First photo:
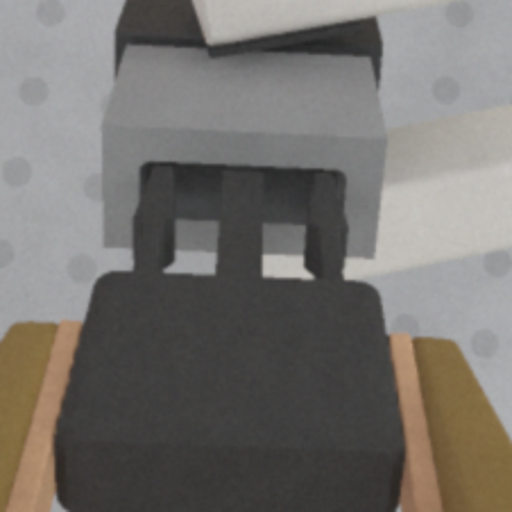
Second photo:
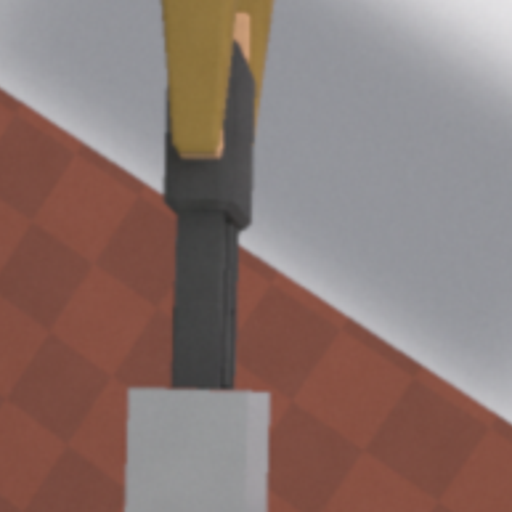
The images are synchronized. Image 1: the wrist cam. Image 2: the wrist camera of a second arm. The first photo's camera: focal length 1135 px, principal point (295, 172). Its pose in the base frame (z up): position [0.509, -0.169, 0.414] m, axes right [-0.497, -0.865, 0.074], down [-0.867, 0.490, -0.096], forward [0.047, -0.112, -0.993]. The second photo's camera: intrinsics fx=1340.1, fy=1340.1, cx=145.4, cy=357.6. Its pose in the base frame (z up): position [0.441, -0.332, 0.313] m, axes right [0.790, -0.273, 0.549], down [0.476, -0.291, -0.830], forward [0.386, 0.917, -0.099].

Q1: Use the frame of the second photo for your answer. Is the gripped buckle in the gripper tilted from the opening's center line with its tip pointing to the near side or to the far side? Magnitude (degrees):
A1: 0 degrees
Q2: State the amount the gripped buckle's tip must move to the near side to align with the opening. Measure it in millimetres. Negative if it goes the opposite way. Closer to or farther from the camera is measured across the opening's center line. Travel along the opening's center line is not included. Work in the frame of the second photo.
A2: 0
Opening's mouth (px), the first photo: (242, 194)
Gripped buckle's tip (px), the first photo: (242, 194)
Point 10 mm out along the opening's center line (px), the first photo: (240, 243)
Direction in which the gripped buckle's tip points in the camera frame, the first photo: [-0.02, -0.45, 0.89]
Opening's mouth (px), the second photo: (204, 390)
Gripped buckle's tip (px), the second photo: (204, 389)
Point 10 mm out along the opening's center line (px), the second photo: (206, 313)
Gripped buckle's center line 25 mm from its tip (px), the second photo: (210, 196)
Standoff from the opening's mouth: 0 mm
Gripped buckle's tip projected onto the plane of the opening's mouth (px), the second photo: (204, 390)
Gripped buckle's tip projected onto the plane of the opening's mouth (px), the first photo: (242, 194)
